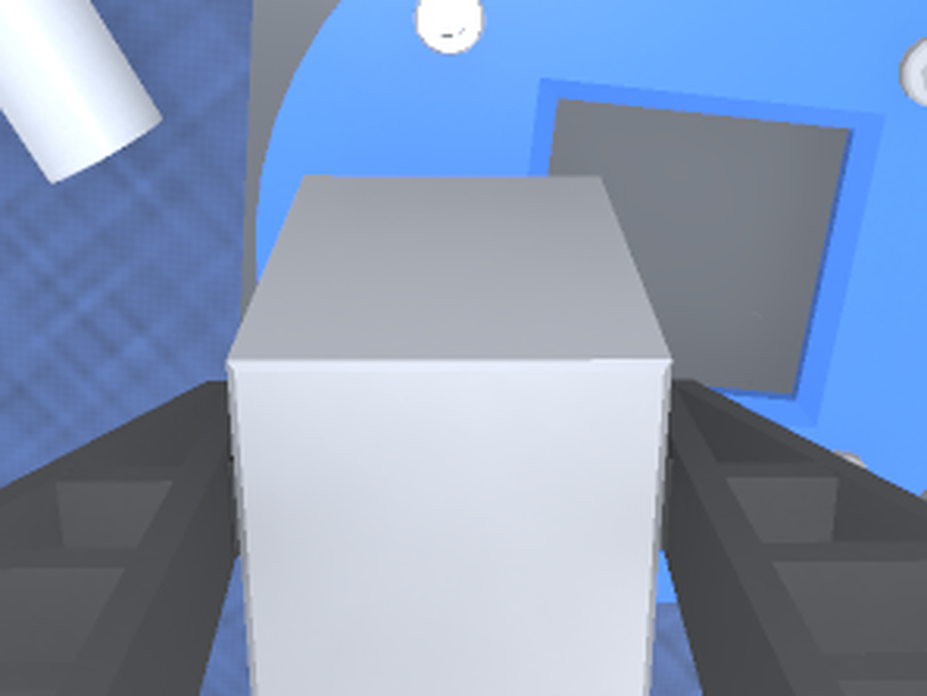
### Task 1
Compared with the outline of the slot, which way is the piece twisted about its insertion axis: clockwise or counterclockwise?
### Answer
It's twisted counterclockwise.

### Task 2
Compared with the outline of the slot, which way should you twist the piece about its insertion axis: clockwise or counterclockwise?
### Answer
Twist it clockwise.

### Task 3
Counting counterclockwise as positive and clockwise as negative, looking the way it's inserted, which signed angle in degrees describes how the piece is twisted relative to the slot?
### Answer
6°

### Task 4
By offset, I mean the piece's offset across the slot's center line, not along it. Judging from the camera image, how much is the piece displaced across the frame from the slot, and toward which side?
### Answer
22 mm toward the left
